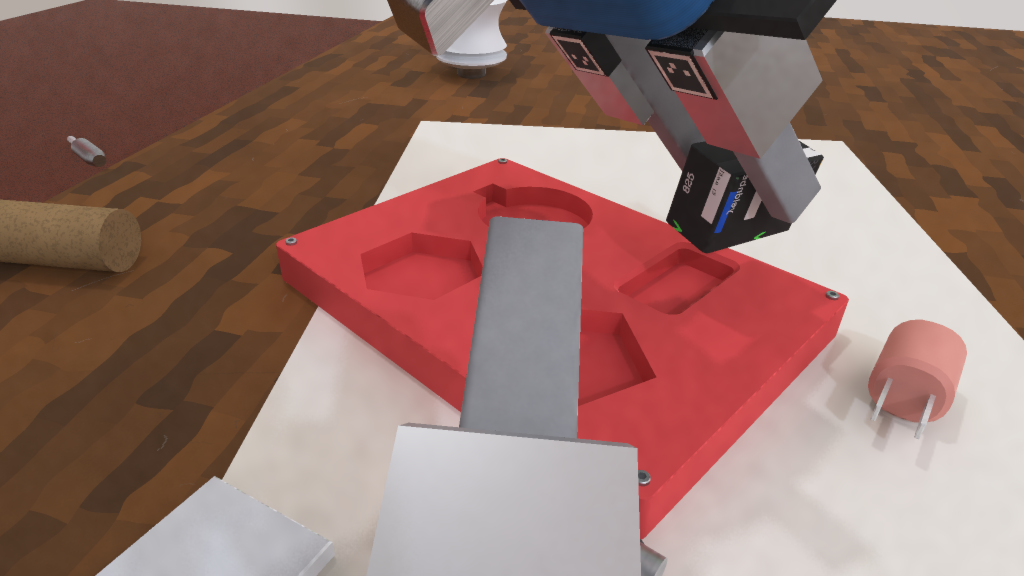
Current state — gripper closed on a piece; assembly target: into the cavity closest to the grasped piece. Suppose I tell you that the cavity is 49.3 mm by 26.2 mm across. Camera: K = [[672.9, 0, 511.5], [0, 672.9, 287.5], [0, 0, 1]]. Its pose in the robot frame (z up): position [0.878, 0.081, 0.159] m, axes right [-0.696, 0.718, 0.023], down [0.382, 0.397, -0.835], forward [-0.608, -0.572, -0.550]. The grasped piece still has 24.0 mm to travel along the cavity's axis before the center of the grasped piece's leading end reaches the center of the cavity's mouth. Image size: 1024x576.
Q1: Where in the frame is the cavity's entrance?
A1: [678, 275]

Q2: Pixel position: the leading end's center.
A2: [728, 225]

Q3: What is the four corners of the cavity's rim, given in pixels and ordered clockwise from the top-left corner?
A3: [614, 285], [683, 242], [738, 265], [672, 314]

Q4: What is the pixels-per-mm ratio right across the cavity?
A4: 2.6

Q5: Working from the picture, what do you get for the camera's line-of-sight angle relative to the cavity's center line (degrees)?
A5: 59°

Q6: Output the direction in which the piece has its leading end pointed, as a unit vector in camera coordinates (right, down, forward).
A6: [-0.14, 0.76, 0.63]

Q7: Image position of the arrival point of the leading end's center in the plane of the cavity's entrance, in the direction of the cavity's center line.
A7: [716, 278]

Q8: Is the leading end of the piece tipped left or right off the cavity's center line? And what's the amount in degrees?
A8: Left, 8°

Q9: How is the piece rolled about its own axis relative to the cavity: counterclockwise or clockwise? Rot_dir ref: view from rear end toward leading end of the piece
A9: Clockwise

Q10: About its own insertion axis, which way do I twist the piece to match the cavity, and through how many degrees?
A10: Counterclockwise, through 15 degrees.

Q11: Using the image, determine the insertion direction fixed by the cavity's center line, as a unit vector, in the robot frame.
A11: [0.00, 0.00, -1.00]

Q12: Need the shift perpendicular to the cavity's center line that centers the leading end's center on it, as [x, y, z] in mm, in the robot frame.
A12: [8.6, -11.9, 0.0]

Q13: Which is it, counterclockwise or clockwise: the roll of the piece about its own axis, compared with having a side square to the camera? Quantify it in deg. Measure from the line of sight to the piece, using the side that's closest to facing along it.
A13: Clockwise, 34°

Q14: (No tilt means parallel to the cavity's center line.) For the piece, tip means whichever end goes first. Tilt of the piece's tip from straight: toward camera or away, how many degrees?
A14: Away, 4°

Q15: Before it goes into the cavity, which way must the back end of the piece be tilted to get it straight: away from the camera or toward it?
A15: The back end must be tilted 4° away from the camera.

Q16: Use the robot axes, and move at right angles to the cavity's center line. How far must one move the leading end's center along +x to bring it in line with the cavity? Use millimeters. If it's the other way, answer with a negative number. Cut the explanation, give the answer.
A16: +8.6
